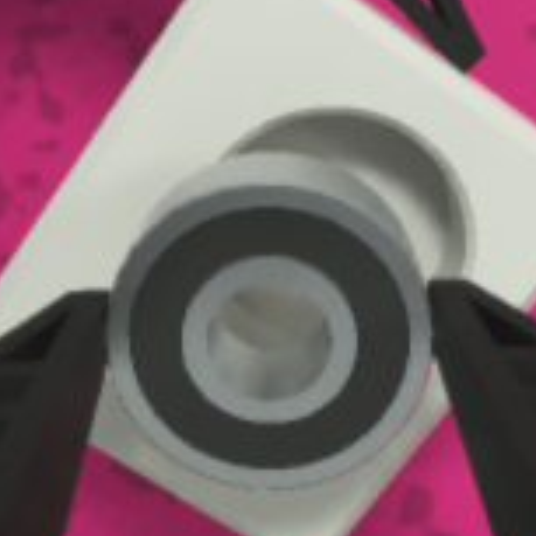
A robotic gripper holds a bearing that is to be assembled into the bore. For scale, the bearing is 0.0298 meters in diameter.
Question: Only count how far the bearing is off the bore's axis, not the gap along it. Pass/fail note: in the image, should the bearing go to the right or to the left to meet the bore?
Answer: To the right
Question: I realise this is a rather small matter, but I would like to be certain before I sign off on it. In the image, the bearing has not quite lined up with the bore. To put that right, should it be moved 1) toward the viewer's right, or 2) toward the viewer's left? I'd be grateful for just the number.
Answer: 1
